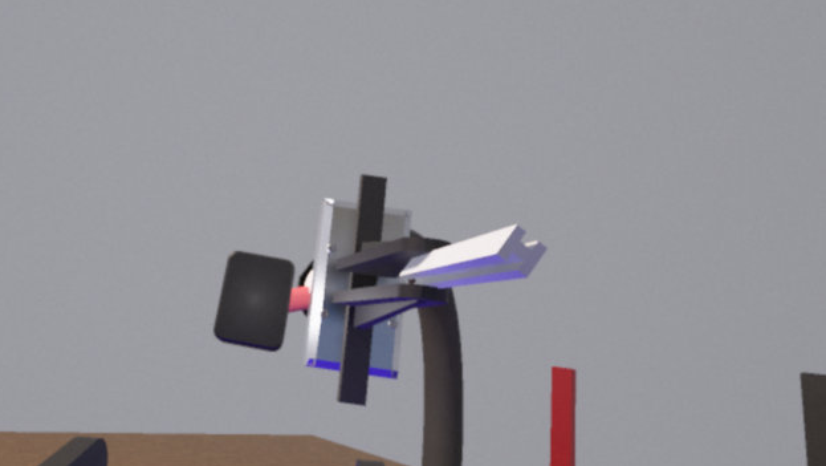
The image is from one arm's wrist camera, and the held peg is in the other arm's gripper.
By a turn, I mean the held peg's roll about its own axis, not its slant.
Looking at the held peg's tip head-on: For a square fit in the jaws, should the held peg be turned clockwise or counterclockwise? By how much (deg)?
31° counterclockwise

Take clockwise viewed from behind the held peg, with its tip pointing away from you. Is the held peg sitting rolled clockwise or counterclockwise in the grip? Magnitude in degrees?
31° counterclockwise

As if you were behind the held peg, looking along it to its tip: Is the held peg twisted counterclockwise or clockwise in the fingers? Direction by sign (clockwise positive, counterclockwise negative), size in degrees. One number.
-31
